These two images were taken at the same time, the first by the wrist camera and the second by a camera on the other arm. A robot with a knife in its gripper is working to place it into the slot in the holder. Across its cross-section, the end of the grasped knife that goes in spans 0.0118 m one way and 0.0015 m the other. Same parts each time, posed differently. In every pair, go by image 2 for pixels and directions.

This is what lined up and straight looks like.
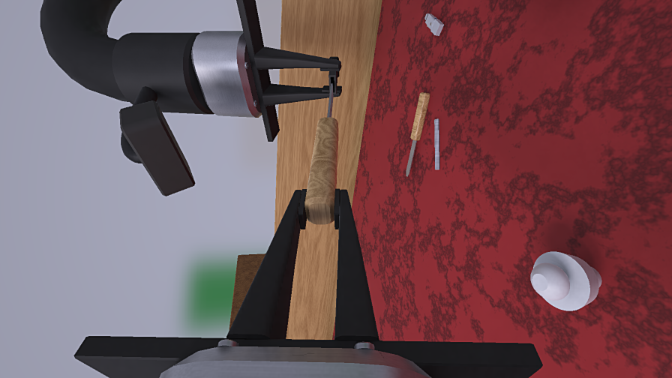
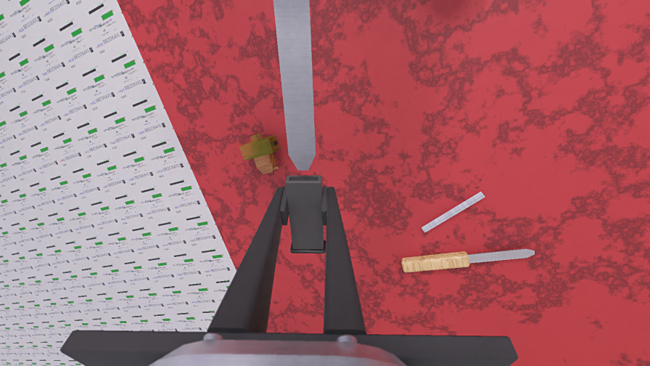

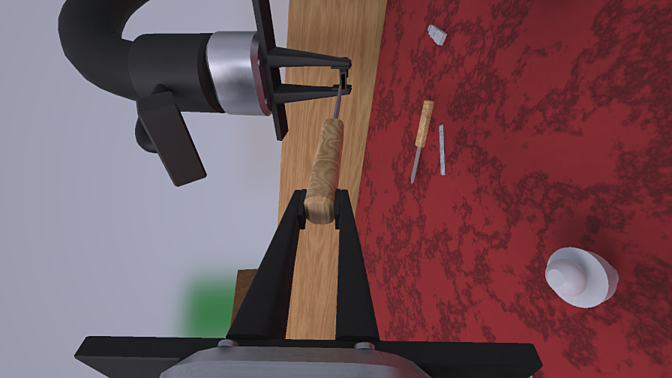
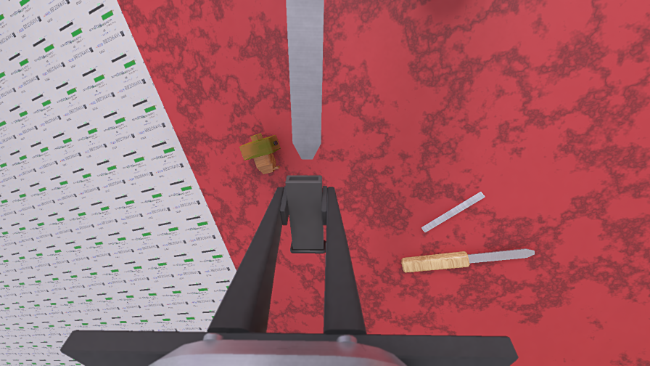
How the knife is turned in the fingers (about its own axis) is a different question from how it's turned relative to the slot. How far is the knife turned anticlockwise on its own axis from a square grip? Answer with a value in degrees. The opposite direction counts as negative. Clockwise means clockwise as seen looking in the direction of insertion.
0

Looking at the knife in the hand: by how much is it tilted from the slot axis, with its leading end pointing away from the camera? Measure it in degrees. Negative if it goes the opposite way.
3

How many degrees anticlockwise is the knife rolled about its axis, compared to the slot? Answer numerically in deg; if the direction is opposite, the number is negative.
0
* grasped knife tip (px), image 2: (307,158)

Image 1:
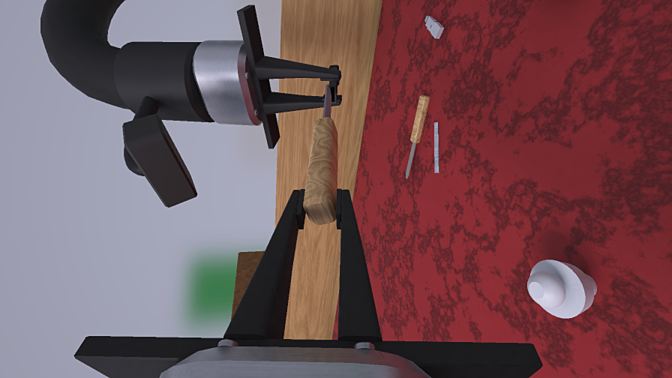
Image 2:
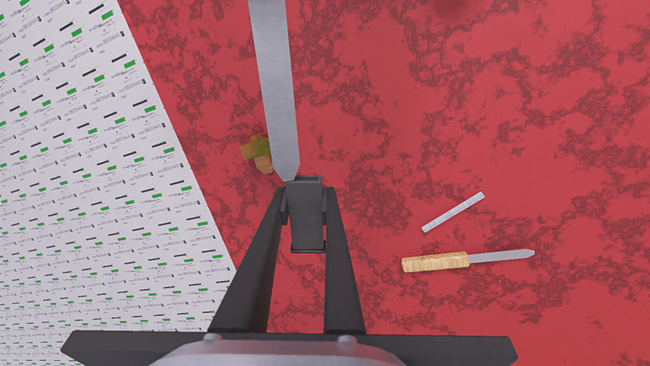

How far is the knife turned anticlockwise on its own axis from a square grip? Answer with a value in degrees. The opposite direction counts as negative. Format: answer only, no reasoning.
14

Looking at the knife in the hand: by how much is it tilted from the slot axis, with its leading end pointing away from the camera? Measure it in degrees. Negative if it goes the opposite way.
-1

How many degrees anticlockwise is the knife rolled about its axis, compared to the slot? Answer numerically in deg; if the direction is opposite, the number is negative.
14
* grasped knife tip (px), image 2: (288,180)
